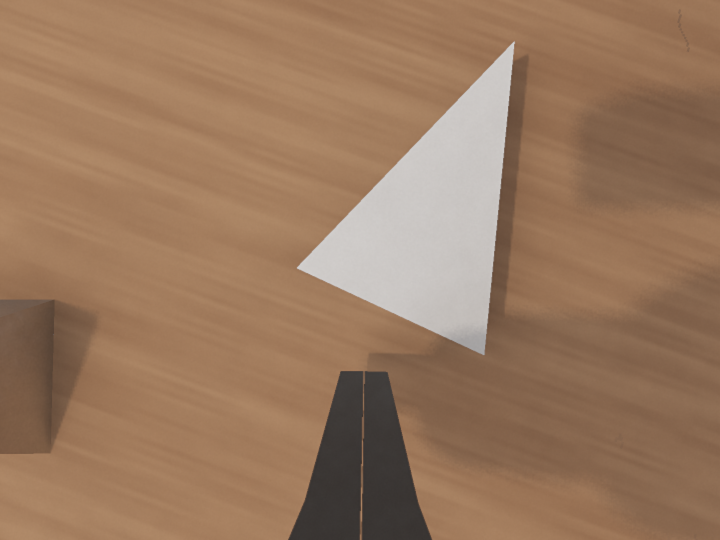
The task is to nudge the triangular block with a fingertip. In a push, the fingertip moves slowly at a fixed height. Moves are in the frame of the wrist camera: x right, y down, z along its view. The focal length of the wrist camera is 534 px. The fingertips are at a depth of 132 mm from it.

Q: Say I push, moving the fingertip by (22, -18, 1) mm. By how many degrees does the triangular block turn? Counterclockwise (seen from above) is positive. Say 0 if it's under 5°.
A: 18
